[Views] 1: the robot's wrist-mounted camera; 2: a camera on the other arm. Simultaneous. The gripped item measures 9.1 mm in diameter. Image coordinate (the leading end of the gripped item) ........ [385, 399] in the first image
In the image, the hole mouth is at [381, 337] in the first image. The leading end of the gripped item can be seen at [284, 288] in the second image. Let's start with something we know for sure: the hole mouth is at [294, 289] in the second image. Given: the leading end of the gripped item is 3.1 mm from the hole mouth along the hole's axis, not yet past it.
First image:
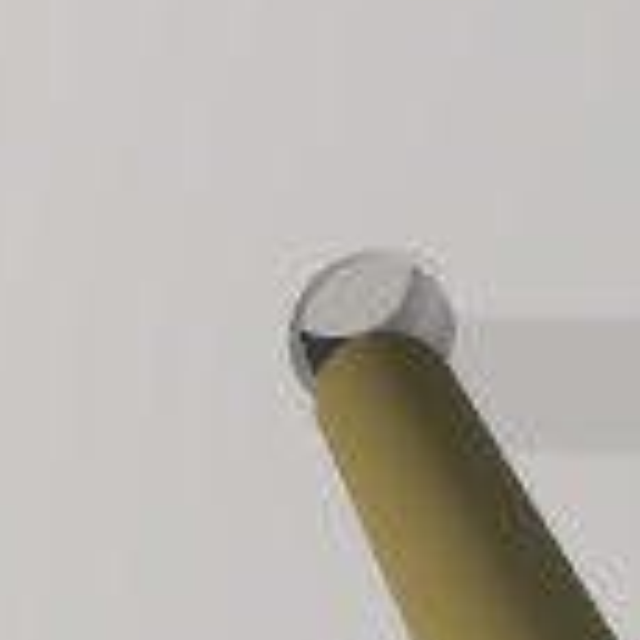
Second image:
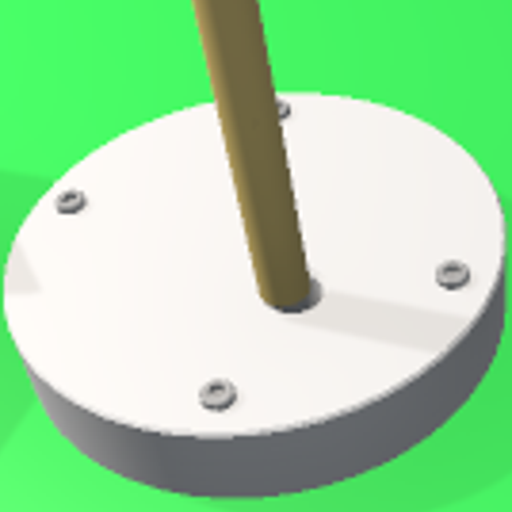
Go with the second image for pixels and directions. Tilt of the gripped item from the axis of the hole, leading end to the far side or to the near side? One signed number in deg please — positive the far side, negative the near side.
-1
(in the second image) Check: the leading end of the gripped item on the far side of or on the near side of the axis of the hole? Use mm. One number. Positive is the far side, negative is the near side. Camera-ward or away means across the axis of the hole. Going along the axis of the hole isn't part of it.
-3
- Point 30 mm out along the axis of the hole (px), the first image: [492, 512]
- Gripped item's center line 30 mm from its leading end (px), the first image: [481, 584]
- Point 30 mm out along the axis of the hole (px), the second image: [271, 151]
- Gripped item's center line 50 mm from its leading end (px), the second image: [231, 29]
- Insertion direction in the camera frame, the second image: [0.12, 0.67, 0.73]
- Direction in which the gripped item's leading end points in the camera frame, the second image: [0.14, 0.68, 0.72]
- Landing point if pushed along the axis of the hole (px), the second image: [287, 301]
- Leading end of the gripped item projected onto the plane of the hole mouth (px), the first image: [375, 383]
